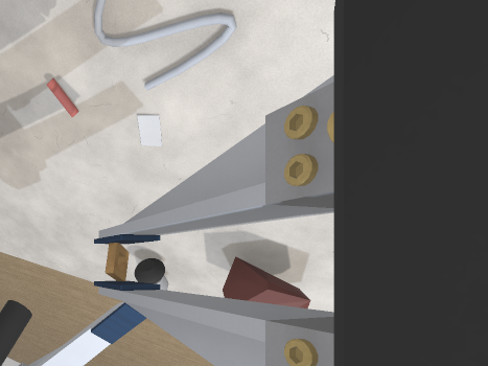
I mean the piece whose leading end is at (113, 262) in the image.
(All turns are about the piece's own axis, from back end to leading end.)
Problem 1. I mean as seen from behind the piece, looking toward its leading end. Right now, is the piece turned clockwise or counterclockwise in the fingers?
clockwise
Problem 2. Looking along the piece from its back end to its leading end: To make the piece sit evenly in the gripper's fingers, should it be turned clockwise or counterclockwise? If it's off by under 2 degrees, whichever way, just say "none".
counterclockwise
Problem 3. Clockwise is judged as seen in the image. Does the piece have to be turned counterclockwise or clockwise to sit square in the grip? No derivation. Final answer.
counterclockwise
